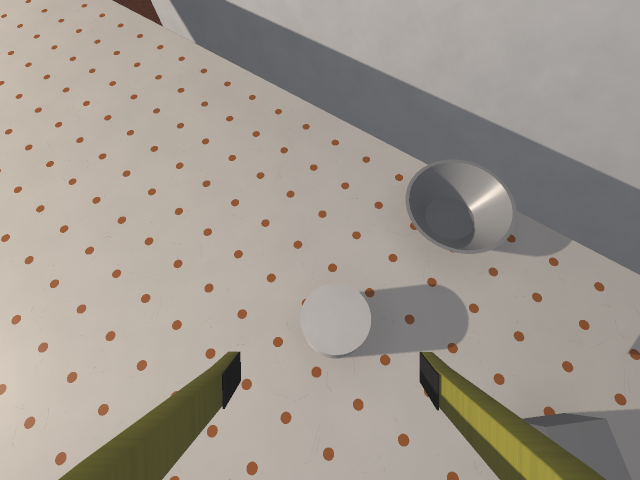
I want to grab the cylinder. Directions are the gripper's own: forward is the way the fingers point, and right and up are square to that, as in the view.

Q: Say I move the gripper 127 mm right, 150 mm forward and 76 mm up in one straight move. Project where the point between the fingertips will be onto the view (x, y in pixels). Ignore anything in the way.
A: (462, 222)

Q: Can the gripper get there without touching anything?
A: No

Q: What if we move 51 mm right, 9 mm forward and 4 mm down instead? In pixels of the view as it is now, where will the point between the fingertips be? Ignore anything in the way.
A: (425, 367)

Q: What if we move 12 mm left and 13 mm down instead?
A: (306, 391)

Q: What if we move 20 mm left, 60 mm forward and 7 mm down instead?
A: (300, 340)

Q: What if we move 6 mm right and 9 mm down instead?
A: (340, 385)

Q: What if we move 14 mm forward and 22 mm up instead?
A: (329, 316)

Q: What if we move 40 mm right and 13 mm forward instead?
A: (403, 356)
